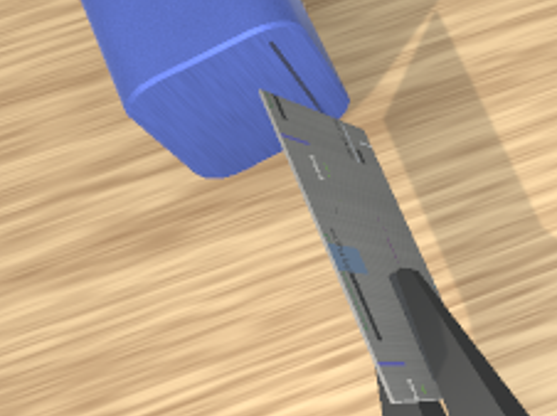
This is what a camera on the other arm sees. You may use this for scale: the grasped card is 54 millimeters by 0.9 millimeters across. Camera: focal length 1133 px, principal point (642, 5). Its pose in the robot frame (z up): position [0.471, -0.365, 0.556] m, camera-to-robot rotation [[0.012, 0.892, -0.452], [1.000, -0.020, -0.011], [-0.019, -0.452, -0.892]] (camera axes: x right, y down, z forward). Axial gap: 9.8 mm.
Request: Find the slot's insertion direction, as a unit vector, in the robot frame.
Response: [-0.87, -0.49, 0.00]
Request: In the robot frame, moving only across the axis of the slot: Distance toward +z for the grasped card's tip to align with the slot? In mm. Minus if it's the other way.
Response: 0.0
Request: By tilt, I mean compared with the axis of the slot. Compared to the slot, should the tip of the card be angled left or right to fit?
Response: Left.
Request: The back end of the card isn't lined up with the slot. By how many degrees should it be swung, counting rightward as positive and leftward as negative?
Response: +2°
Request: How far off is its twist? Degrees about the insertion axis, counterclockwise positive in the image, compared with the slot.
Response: +16
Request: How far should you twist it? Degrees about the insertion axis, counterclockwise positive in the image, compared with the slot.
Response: -16
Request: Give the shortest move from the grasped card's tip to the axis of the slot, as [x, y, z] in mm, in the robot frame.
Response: [0.1, -0.1, 0.0]
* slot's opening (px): (300, 83)
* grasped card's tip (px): (314, 111)
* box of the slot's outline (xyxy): [269, 42, 328, 118]
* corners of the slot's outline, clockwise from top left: (269, 44), (274, 42), (328, 116), (324, 118)
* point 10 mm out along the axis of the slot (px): (314, 112)
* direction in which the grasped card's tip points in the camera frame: [-0.48, -0.79, 0.38]
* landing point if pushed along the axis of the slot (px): (301, 83)
